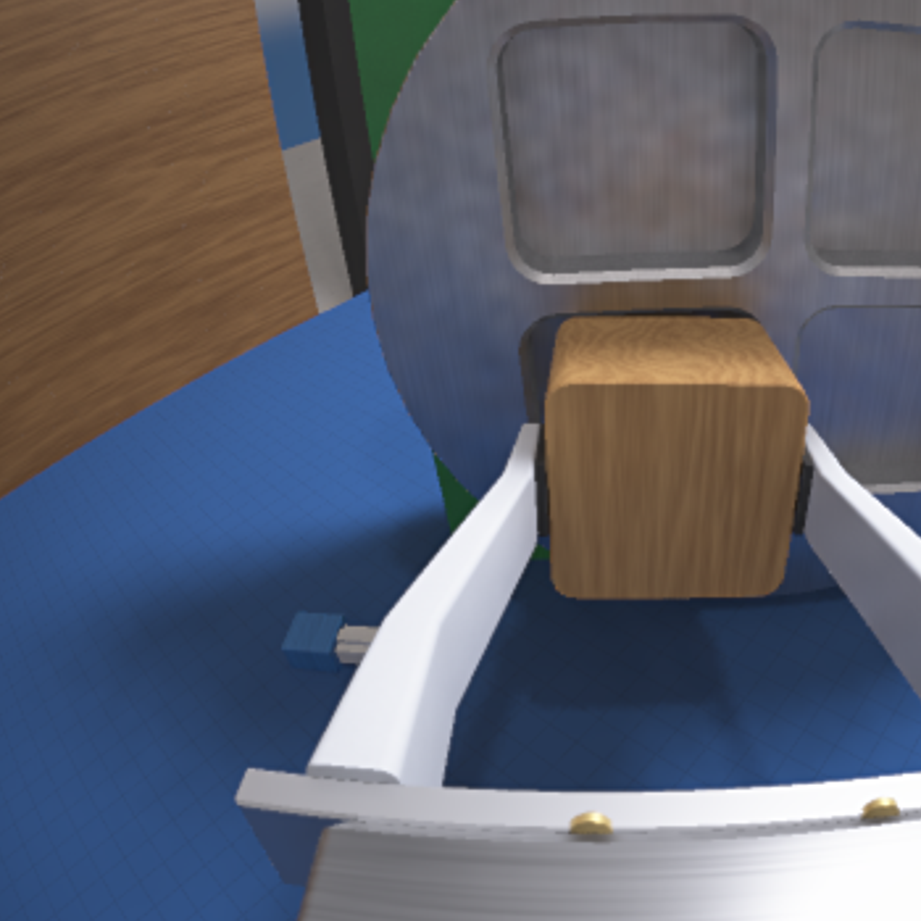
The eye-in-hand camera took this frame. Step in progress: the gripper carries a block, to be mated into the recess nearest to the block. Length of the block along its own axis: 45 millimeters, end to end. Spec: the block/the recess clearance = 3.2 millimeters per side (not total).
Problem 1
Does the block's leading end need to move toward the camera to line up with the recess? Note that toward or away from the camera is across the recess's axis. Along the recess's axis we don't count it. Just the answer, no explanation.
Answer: no

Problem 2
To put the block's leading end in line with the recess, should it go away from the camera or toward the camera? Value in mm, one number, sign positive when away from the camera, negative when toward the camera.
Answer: 3

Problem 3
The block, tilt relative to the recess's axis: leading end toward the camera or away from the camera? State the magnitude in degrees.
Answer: away, 9.0 degrees

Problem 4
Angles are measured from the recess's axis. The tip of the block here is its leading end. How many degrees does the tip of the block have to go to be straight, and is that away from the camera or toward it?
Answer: 9.0°, toward the camera

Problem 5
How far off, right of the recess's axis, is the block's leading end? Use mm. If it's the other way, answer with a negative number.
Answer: 4

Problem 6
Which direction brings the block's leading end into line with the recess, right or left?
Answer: left

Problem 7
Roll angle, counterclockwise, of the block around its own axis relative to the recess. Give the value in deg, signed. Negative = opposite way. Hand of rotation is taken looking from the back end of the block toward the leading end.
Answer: -3.1

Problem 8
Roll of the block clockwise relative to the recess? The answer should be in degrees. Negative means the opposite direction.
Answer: 3.1
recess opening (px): [644, 415]
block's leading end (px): [660, 413]
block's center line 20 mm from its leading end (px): [665, 447]
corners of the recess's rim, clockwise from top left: [522, 322], [760, 312], [746, 495], [545, 504]
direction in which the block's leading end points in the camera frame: [0.00, -0.48, 0.88]
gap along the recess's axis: 4 mm
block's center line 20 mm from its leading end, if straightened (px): [665, 458]
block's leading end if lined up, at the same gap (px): [645, 425]
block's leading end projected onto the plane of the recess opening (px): [658, 405]
